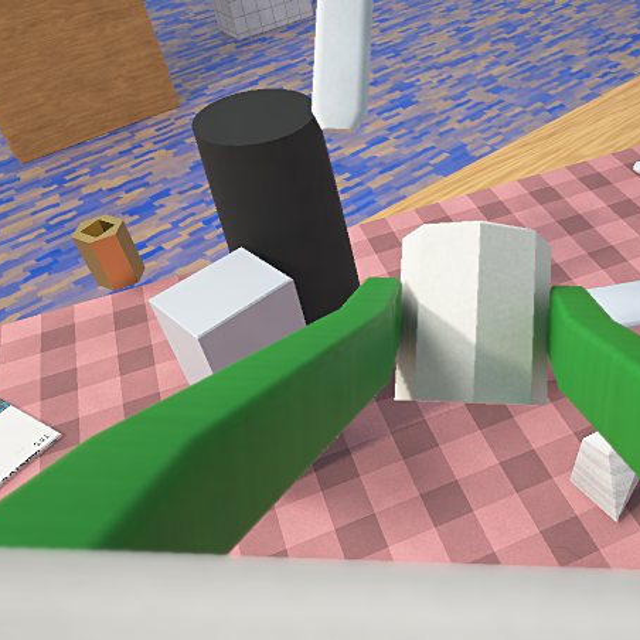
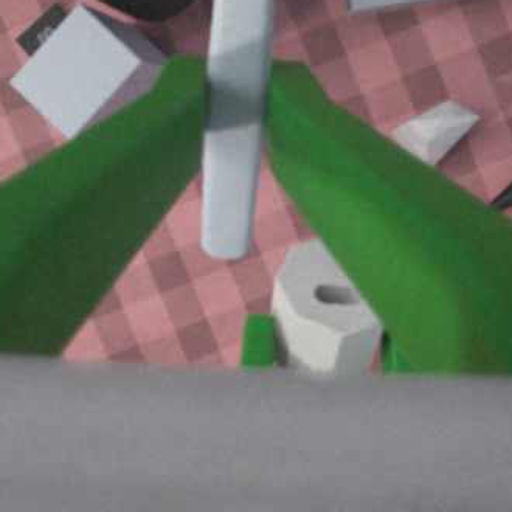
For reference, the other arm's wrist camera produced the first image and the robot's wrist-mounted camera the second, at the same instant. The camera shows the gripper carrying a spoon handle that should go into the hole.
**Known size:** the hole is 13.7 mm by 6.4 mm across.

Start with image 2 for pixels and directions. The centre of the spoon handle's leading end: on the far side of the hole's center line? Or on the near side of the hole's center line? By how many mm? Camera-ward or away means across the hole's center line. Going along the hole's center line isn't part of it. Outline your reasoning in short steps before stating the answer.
Image 2: leading end at [225, 253], hole at [338, 294]
Image 1: leading end at [338, 130], hole at [478, 235]
Let g be the gap along the axis, d the offset away from image 2's camera, and s the offset to the right in image 2
s ≈ -30.6 mm
In image 2 it looks 2.1 mm out along the axis: 0.59 g + 0.8 d + 0.1 s = 2.1
In image 1 it looks 21.4 mm out along the axis: 0.97 g - 0.24 d + 0.03 s = 21.4
Solving: g = 20.8 mm, d = -8.9 mm
Final answer: 8.9 mm to the near side

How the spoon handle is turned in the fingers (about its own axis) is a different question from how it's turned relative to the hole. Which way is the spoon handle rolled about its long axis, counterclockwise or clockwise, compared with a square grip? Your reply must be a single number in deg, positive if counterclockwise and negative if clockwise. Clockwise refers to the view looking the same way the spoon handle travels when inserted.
-1

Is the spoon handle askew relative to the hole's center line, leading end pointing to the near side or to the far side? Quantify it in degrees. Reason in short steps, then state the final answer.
Leading end at [225, 253]
50 mm back along its center line: [235, 116]
If it were straight, that would be at [235, 103]
The difference has a component of 12.2 px to the near side
At about 3.31 px/mm, that's 12.2 / 3.31 = 3.7 mm
Its tail end leans asin(3.7 / 50) = 4° that way, so its leading end points to the far side
Final answer: 4 degrees to the far side

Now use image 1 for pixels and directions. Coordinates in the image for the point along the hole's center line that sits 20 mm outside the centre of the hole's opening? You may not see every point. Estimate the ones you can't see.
[482, 148]

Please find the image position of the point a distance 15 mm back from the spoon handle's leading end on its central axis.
[342, 63]

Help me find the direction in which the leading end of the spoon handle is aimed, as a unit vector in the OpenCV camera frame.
[-0.04, 1.00, -0.02]

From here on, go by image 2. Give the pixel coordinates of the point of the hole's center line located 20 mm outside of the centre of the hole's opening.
[349, 249]

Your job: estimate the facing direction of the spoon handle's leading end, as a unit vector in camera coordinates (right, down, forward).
[-0.04, 0.67, 0.74]

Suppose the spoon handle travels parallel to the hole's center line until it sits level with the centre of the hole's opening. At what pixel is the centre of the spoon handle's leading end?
[222, 301]

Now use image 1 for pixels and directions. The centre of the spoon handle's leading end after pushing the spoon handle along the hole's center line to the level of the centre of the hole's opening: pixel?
[333, 224]

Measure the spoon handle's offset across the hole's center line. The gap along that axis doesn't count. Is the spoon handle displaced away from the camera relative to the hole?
No

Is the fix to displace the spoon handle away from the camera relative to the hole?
Yes
